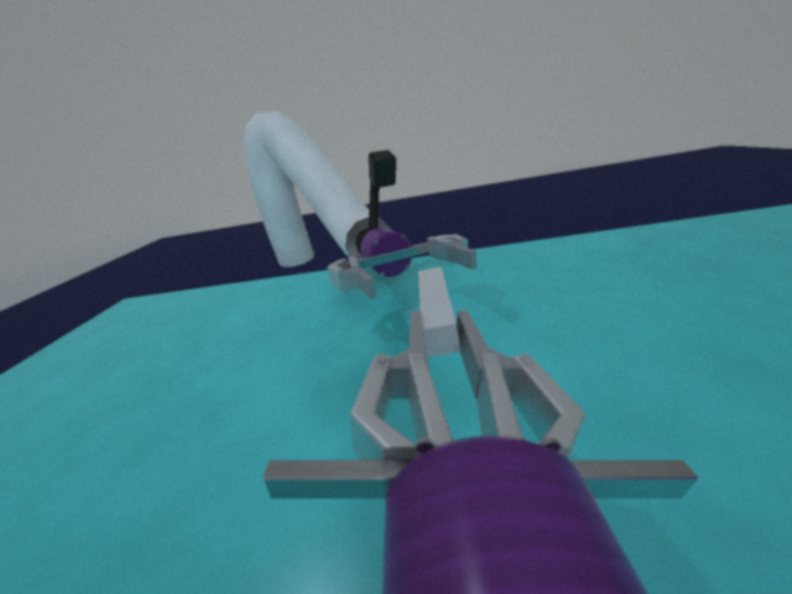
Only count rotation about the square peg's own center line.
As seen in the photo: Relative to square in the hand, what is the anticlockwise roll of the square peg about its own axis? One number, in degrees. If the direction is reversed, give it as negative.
13
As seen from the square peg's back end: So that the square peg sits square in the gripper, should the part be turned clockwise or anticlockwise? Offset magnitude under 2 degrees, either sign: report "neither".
clockwise
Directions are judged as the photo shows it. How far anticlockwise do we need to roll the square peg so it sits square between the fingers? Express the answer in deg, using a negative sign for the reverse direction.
-13
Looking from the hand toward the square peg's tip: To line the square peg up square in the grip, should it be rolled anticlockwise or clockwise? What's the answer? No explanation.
clockwise
